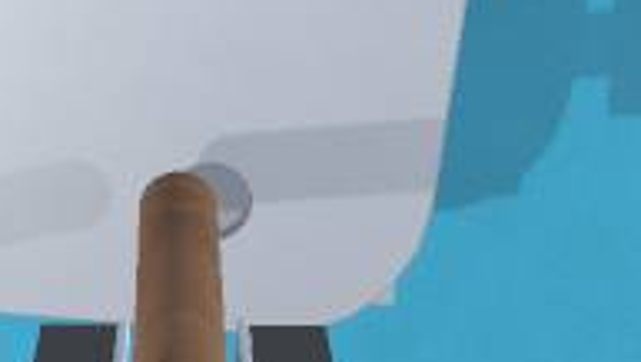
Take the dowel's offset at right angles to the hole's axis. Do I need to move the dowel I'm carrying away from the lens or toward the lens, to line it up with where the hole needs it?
I need to move it away from the lens.
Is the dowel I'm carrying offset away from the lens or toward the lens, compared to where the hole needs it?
It's offset toward the lens.
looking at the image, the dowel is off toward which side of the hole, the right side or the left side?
the left side
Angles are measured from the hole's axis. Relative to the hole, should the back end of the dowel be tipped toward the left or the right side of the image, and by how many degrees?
Toward the right side, 1.7 degrees
